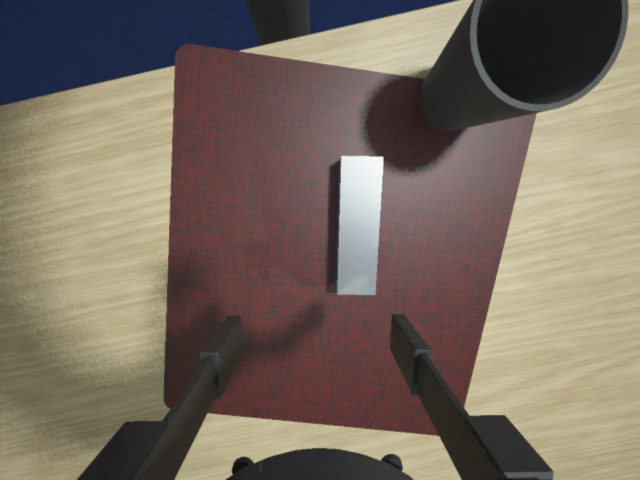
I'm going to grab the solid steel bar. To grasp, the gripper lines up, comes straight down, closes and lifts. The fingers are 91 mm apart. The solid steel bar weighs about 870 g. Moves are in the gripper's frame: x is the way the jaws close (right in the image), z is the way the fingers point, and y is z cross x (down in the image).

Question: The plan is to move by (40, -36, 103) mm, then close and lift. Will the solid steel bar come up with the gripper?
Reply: Yes.

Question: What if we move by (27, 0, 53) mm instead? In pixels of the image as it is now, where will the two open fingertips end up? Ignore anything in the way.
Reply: (293, 299) and (404, 298)

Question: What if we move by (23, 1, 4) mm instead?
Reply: (280, 332) and (424, 330)

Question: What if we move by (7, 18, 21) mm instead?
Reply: (261, 342) and (390, 340)

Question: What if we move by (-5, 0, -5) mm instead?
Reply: (231, 338) and (384, 336)
